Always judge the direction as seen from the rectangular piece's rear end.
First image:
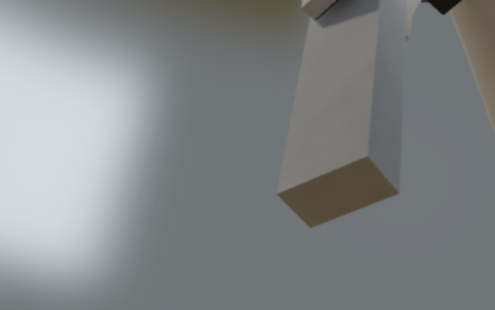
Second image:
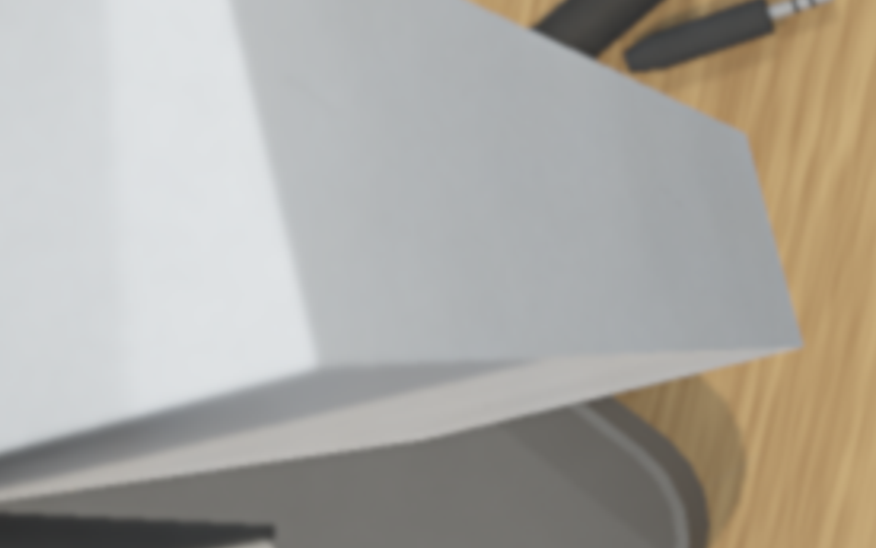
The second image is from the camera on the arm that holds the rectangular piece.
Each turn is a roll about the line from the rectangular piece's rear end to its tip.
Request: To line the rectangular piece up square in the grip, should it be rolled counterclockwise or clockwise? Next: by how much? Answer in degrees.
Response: Clockwise, 14.4°
